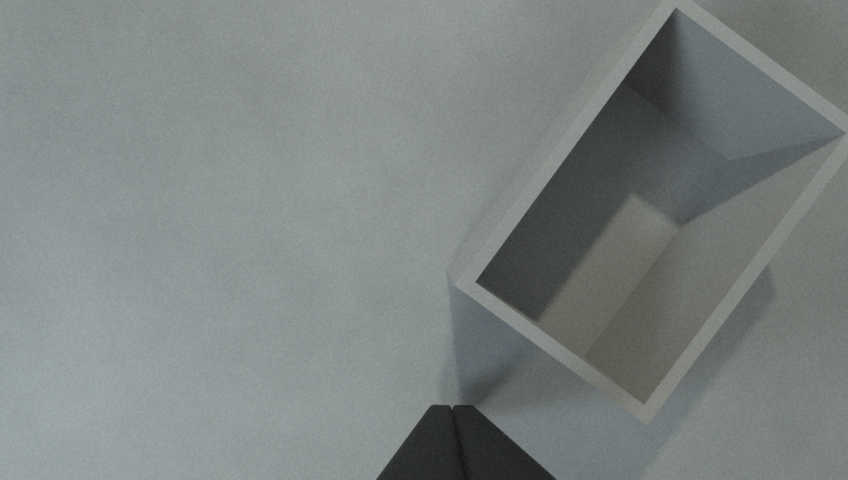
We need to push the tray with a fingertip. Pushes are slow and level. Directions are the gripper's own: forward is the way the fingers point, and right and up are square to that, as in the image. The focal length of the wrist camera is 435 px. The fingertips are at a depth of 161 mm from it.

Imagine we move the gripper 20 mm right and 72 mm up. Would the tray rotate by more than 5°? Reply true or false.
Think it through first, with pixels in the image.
The push goes from (451, 418) to (508, 222).
In the image, it goes mostly up.
The center of mass is at (613, 212). Projected to the push's height, it's at (599, 213).
The push's line passes left of the center of mass.
Pushing up, left of the center of mass, turns it clockwise.
Answer: true
